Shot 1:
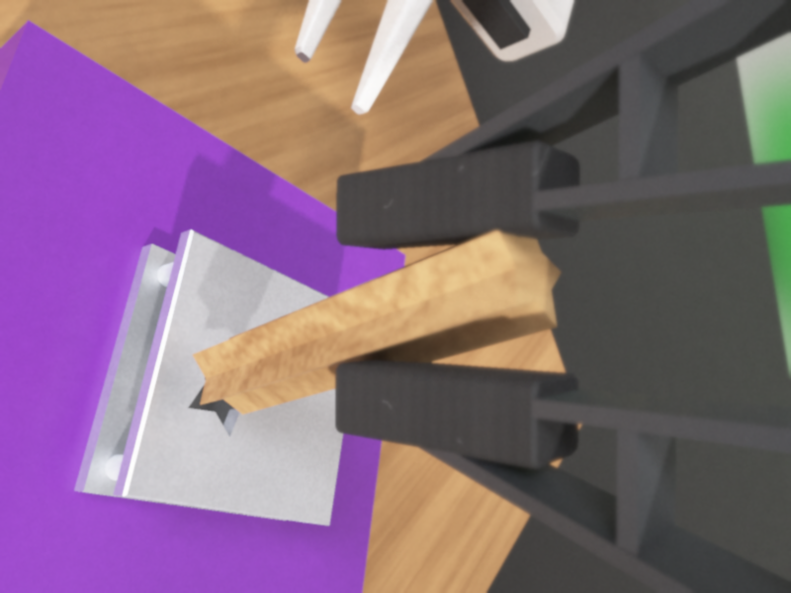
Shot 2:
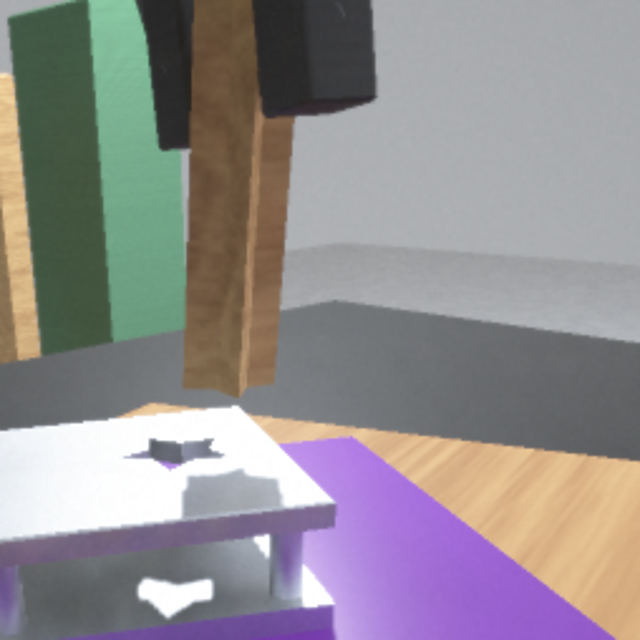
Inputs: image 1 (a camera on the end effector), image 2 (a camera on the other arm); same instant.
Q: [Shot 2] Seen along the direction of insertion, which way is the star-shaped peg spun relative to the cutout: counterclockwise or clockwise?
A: It's spun counterclockwise.
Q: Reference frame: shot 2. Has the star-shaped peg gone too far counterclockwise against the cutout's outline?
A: Yes
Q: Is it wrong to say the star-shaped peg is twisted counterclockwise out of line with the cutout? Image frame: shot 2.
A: No
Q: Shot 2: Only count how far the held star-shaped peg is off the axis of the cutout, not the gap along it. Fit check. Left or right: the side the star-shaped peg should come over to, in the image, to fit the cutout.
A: Left
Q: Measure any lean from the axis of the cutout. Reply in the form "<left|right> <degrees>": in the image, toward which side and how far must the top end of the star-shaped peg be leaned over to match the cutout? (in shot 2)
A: left 4
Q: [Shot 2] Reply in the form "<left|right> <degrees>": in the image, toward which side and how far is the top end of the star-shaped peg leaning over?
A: right 4
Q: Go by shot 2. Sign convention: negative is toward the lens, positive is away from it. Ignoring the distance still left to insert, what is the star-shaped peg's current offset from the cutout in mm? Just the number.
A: 1.9
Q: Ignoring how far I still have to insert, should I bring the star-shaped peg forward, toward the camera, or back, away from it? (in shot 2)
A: I should bring it forward.
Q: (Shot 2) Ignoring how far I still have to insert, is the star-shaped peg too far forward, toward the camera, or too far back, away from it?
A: It's too far back.
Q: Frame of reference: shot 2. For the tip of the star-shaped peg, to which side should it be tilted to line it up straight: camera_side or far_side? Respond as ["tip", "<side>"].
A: ["tip", "camera_side"]
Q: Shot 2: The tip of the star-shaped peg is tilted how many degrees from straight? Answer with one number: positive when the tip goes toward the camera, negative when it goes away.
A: -7°
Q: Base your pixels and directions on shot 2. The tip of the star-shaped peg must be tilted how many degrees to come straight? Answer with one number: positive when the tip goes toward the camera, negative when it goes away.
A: +7°
